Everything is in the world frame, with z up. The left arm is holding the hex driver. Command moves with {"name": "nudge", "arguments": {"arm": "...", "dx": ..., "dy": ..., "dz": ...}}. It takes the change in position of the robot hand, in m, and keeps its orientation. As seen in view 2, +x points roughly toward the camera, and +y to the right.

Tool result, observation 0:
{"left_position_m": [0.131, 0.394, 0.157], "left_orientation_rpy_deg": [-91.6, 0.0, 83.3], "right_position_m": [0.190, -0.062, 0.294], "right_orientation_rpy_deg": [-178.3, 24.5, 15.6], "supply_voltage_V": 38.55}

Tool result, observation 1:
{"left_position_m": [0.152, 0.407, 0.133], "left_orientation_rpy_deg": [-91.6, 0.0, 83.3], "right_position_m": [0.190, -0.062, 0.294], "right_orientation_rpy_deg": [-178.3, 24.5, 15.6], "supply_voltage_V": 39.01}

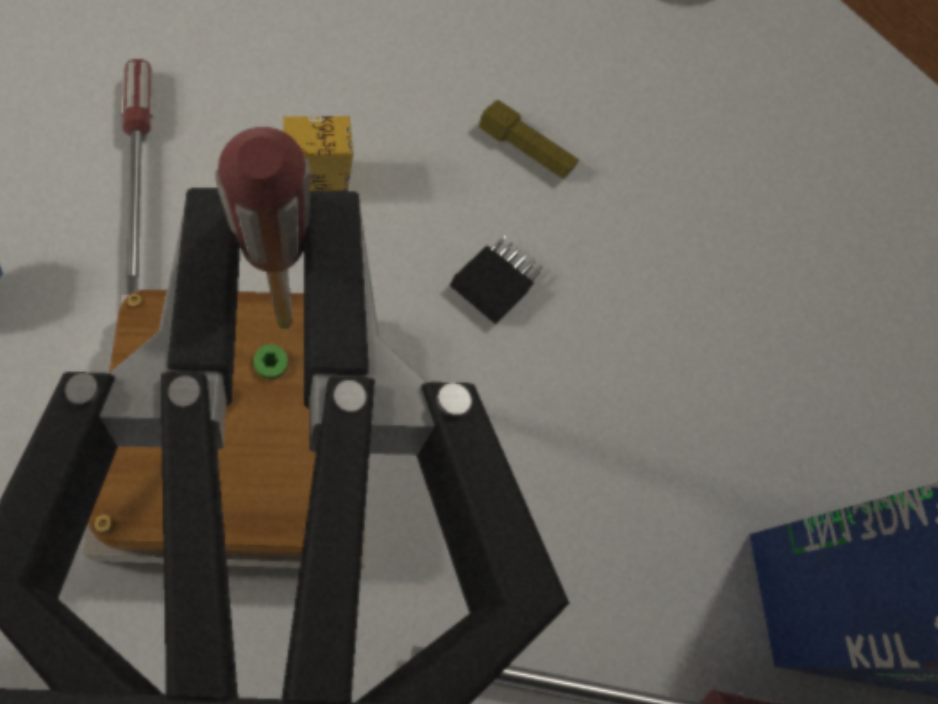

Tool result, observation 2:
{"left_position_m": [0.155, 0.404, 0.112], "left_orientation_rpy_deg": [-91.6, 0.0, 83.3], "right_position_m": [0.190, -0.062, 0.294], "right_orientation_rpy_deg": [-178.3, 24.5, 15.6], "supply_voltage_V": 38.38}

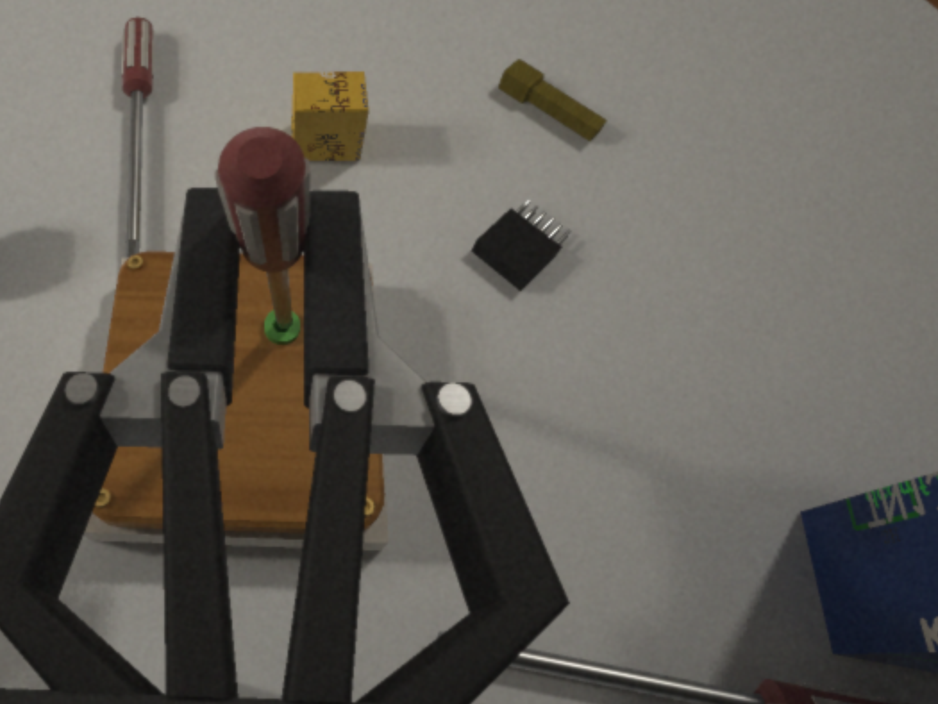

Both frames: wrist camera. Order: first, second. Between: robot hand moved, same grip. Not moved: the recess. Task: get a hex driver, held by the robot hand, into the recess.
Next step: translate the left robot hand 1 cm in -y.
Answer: {"name": "nudge", "arguments": {"arm": "left", "dx": 0.000, "dy": -0.010, "dz": 0.000}}

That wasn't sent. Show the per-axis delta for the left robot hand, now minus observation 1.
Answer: [0.003, -0.003, -0.021]

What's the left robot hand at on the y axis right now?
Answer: 0.404

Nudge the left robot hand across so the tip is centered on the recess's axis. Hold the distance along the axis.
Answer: {"name": "nudge", "arguments": {"arm": "left", "dx": 0.000, "dy": -0.001, "dz": 0.000}}
